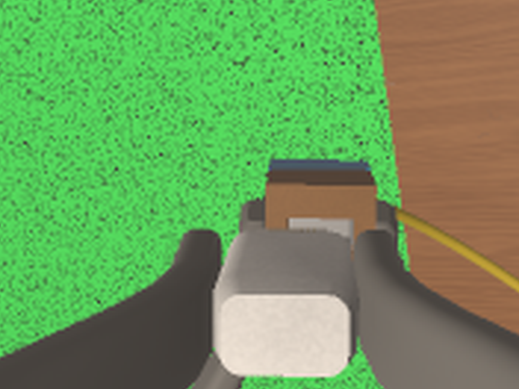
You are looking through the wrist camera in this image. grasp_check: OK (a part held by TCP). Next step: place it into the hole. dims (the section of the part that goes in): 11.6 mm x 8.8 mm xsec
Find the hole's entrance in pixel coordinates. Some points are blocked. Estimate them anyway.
[320, 237]
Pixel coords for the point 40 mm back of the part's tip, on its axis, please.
[286, 317]
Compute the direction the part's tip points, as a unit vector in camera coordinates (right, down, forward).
[0.02, -0.25, 0.97]
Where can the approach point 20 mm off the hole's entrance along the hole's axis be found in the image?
[322, 266]
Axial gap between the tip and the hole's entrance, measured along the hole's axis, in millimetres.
Hard to tell from nearly end-on: roughly 9 to 29 mm. A side view would settle it.
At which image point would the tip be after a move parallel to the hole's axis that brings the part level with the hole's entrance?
[293, 226]
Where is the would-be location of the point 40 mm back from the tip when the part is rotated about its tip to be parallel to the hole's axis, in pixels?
[289, 324]
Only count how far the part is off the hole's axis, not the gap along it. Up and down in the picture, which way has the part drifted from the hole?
Up
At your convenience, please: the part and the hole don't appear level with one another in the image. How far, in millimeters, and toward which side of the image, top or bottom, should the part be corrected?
Toward the bottom, 2 mm
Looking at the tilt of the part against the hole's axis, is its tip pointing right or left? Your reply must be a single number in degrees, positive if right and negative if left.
1
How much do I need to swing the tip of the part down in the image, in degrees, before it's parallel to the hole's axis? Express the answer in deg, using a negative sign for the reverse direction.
-1
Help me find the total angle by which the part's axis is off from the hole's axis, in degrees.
1 degree
